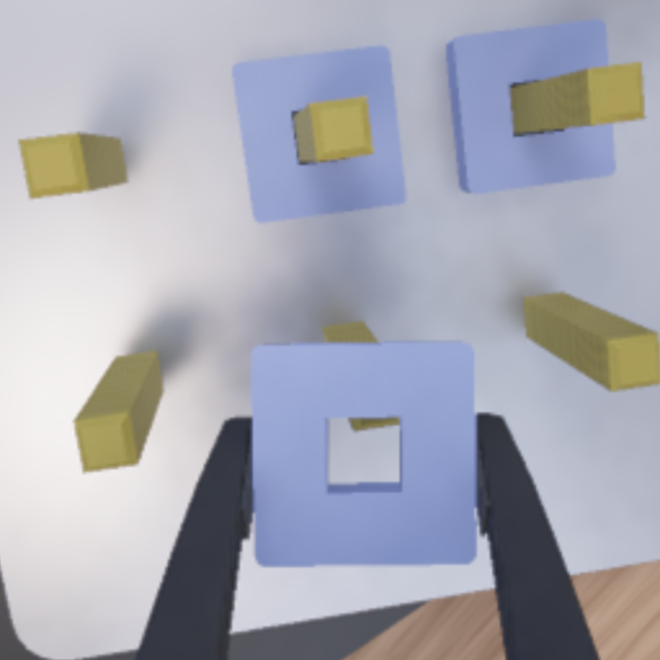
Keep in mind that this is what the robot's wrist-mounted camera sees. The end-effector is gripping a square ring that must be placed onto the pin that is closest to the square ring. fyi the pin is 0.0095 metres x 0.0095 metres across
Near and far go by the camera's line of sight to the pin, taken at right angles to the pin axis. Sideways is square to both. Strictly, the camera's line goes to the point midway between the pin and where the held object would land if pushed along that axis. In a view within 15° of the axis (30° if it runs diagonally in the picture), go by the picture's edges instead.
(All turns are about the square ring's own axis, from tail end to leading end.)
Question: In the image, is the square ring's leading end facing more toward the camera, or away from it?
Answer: Away
